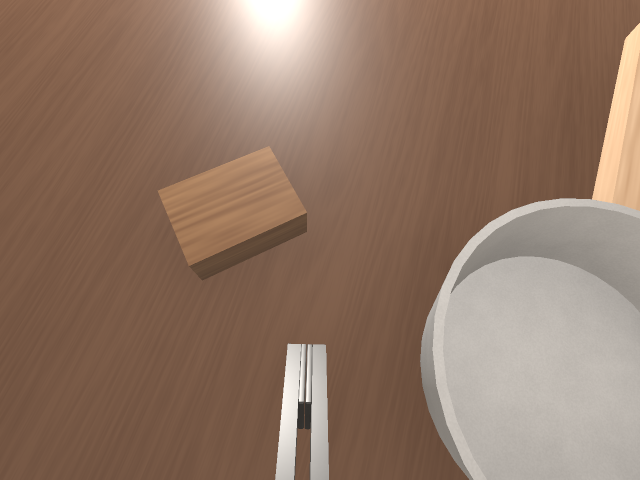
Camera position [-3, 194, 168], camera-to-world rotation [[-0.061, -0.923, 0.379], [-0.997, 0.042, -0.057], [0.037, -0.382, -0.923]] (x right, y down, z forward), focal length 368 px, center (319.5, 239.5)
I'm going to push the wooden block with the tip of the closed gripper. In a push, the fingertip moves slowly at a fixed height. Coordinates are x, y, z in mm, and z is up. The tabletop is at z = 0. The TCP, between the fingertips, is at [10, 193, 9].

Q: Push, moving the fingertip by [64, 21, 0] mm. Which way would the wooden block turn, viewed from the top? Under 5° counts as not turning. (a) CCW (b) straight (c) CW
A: a
